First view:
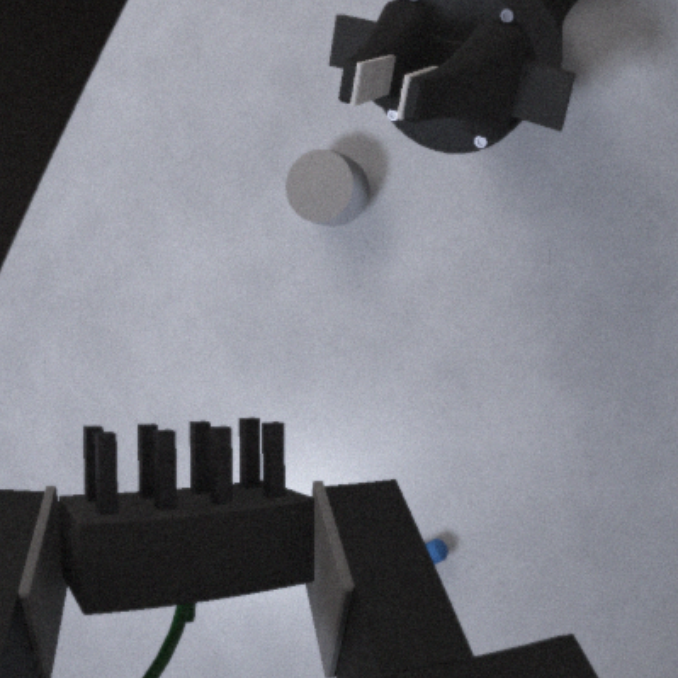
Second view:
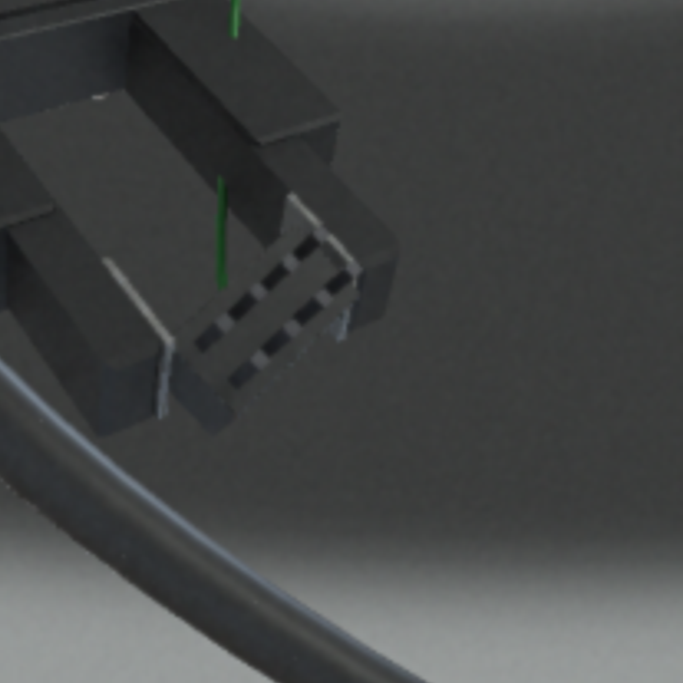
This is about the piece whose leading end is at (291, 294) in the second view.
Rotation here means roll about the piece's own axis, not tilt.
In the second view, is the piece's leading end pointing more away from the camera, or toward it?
toward

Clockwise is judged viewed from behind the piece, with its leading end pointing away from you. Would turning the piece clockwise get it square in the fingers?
no

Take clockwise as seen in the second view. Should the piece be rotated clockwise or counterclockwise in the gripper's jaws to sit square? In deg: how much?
19 deg clockwise

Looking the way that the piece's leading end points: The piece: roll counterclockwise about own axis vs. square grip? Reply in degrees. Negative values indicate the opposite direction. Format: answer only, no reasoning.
-19

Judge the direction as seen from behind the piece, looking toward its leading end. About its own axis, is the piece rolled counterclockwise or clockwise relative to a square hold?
clockwise
